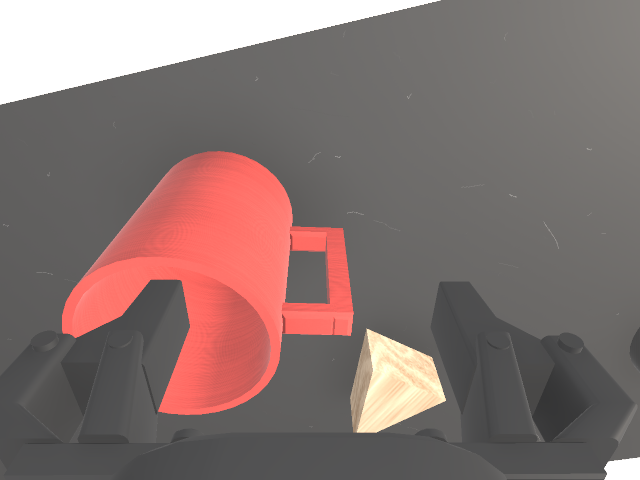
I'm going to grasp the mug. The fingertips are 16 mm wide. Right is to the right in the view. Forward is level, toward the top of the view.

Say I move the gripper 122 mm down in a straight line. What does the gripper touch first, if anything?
The mug
